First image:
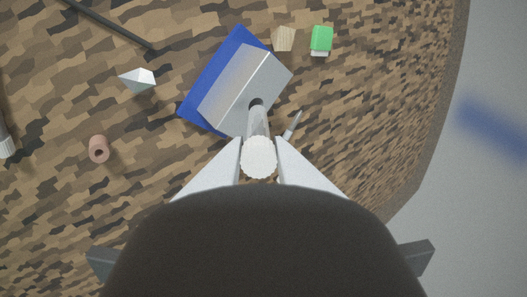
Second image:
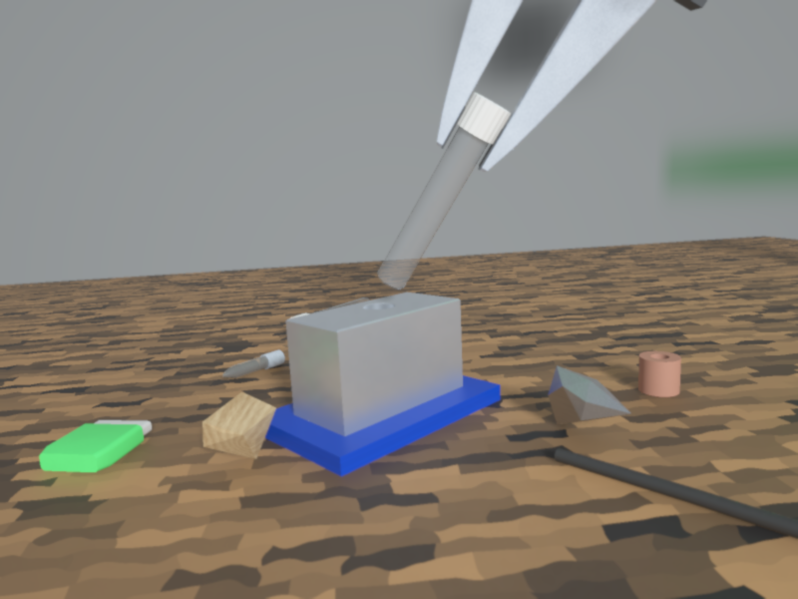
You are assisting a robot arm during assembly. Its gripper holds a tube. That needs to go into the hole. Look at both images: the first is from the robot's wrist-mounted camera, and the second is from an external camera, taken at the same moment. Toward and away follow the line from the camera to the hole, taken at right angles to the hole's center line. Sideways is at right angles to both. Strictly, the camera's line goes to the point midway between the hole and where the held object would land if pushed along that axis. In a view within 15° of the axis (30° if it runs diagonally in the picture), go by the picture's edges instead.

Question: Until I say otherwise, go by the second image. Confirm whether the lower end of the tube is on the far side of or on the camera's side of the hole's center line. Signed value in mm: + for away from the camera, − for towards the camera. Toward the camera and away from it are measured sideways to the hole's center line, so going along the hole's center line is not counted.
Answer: -0.6

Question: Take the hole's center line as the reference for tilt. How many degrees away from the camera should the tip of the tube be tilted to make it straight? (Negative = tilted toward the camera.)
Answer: -17°

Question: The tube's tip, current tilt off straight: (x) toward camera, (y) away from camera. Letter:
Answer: y

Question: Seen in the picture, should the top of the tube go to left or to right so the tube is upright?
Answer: left

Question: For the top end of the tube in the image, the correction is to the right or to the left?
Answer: left
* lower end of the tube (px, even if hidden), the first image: (257, 113)
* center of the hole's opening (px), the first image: (256, 106)
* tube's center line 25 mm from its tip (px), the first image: (258, 121)
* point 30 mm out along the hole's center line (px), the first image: (275, 119)
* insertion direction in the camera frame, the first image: [-0.55, -0.48, 0.68]
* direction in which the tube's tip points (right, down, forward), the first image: [-0.02, -0.39, 0.92]
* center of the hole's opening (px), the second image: (379, 306)
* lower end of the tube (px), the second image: (390, 281)
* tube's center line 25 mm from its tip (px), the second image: (413, 239)
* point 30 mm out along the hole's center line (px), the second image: (375, 246)
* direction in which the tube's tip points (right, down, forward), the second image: [-0.46, 0.79, 0.39]
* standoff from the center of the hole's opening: 12.5 mm
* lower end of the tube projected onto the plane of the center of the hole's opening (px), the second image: (391, 305)
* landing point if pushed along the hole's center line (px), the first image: (250, 107)

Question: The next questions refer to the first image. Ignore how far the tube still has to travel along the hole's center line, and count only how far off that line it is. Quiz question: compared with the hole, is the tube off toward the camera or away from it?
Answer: Toward it

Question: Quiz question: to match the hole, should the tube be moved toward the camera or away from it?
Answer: Away from it

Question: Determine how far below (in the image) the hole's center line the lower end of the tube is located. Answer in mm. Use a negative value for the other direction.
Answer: +4.2

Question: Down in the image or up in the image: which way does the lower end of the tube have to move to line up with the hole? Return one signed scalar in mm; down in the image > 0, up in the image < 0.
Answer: -4.2
